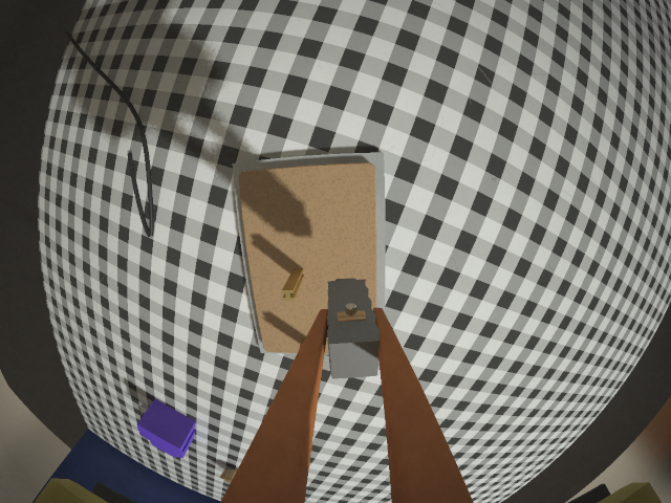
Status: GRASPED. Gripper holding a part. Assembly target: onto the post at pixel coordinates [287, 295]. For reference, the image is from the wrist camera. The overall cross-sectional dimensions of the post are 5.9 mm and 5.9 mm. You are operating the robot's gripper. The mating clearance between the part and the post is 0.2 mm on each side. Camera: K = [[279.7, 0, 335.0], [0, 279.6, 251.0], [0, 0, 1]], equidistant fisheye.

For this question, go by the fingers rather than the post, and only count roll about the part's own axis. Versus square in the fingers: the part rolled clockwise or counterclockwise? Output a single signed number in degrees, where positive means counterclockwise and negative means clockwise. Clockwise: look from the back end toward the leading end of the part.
0

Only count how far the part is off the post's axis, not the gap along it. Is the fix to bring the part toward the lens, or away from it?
Away from the lens, 13.5 mm.

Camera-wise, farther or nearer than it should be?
Nearer

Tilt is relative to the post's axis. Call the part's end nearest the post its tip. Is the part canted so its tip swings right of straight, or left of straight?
Left

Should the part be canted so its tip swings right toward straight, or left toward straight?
Right

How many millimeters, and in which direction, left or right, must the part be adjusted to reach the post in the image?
26.9 mm, left

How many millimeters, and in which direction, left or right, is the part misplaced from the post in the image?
26.9 mm, right

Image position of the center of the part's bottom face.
(346, 287)

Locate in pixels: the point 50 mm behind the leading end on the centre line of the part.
(354, 354)

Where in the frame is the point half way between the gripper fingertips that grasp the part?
(351, 312)

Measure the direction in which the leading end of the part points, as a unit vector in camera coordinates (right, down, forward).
[-0.02, -0.33, 0.94]

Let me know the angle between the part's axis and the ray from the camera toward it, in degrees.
27 degrees

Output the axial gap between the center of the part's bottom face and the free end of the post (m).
0.0006 m

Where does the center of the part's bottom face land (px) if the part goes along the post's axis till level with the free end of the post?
(346, 286)

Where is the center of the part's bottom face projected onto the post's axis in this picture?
(287, 296)

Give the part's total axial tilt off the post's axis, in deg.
5 degrees
